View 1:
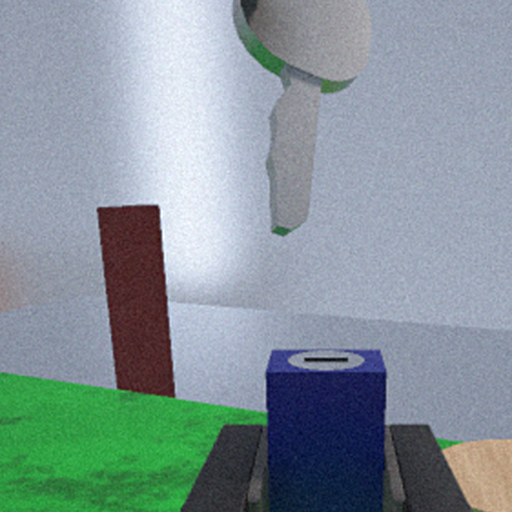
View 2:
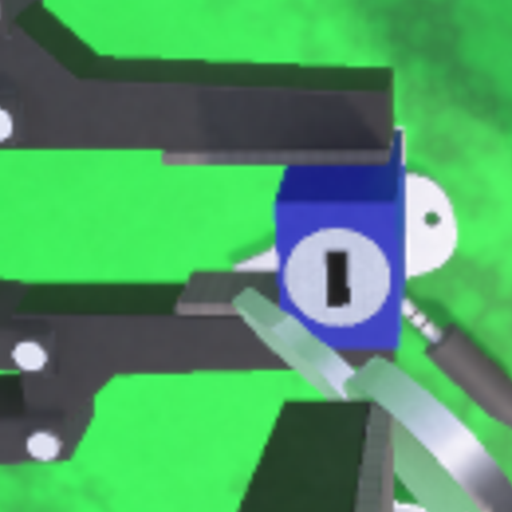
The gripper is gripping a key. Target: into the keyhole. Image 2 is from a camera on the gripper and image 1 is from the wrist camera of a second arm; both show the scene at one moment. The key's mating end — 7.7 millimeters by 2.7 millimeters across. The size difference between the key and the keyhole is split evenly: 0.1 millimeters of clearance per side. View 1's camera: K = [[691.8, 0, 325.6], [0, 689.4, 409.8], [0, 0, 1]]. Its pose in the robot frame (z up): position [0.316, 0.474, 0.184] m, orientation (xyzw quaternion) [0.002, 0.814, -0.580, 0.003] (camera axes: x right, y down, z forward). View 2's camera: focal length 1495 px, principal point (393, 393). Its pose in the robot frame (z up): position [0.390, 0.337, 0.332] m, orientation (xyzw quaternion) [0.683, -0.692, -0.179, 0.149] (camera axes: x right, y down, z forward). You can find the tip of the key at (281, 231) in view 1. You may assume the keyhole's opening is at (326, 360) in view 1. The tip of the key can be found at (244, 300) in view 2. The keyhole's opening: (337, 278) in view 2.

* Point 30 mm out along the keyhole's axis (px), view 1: (326, 185)
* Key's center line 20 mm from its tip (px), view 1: (292, 123)
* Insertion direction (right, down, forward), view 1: [0.00, 0.95, 0.33]
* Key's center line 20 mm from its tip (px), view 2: (333, 377)
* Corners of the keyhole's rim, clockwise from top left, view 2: (325, 249), (348, 249), (350, 306), (327, 306)
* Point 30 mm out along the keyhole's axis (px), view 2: (318, 382)
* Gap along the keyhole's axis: 23 mm
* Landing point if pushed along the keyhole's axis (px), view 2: (268, 227)
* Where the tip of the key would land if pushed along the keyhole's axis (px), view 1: (283, 373)

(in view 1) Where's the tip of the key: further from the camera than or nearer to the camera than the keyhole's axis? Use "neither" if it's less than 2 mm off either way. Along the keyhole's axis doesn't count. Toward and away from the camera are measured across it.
Nearer

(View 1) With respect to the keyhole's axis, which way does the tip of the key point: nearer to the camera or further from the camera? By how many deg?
34 deg nearer

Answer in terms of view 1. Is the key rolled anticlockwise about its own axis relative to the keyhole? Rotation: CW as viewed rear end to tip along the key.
Yes

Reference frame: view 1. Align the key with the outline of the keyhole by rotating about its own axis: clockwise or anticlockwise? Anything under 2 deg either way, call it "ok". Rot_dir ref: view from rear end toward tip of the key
Clockwise

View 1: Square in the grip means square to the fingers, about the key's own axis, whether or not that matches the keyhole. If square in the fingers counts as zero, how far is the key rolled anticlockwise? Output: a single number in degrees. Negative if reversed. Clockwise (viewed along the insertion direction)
25

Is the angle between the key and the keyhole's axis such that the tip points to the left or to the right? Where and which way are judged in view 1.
Left

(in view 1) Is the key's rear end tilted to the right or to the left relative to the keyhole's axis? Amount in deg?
6 deg right
